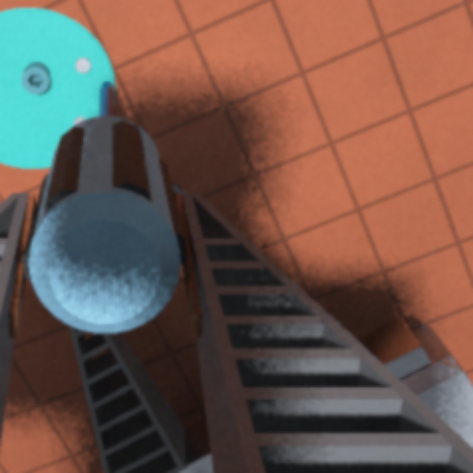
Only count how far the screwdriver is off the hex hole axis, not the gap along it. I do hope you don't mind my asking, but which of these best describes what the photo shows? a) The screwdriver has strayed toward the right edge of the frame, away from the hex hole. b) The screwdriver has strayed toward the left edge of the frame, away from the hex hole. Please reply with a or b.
a
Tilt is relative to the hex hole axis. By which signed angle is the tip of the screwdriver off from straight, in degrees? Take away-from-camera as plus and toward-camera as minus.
+8°
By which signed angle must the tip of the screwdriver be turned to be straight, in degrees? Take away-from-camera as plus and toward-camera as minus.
-8°
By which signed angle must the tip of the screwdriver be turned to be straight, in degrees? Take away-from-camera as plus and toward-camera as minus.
-8°
